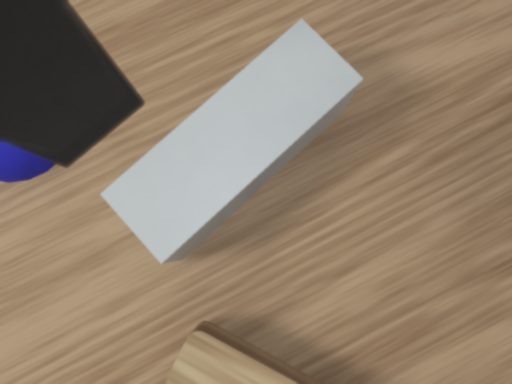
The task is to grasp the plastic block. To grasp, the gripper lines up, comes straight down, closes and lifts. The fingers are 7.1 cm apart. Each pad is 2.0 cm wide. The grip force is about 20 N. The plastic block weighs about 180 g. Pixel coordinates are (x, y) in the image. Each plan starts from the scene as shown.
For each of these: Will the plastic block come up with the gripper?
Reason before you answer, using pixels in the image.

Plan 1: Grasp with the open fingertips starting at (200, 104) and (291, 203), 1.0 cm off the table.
Way in: clear.
The fingers overlap it by 3.4 cm from their tips.
Width at the pads: 3.9 cm
Once gripped, the pads press on it head-on.
Weight: about 180 g
Center of mass: (237, 148), 0.3 cm horizontally from the middle of where it's gripped
The pads can hold that.
Answer: Yes

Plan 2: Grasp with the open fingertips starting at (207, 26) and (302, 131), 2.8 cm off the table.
Way in: a finger hits the plastic block at (293, 143).
Answer: No

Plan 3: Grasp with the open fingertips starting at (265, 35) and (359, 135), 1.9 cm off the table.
Way in: clear.
The fingers overlap it by 2.5 cm from their tips.
Width at the pads: 3.9 cm
Once gripped, the pads press on it head-on.
Weight: about 180 g
Center of mass: (237, 148), 5.3 cm horizontally from the middle of where it's gripped
The pads can hold that.
Answer: Yes

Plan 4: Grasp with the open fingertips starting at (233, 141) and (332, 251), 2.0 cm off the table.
Way in: a finger hits the plastic block at (248, 108).
Answer: No

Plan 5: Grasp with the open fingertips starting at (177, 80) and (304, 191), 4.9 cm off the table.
Way in: clear.
Between the pads: nothing. They close 0.6 cm short of it.
Answer: No
